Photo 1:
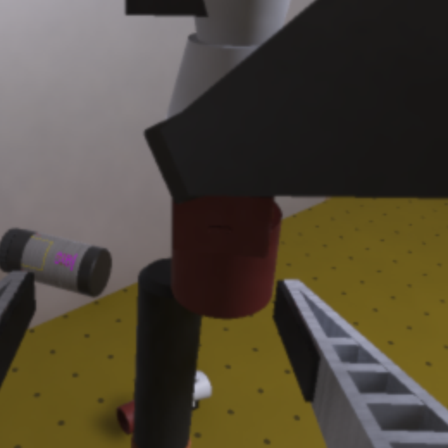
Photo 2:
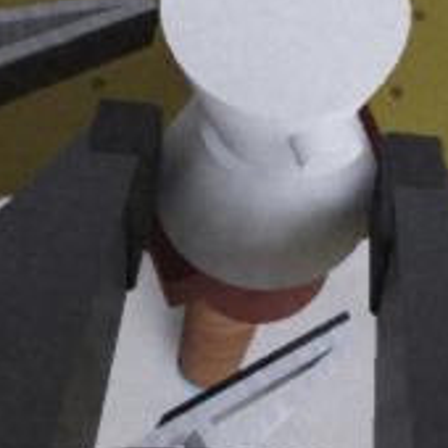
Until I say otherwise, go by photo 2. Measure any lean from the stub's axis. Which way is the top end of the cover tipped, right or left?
It's tipped left.
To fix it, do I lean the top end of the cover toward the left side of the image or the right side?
Right side
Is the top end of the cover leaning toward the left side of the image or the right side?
Left side
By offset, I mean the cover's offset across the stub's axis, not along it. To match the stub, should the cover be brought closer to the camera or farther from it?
Farther
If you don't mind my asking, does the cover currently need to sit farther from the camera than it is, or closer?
farther
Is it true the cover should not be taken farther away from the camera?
No
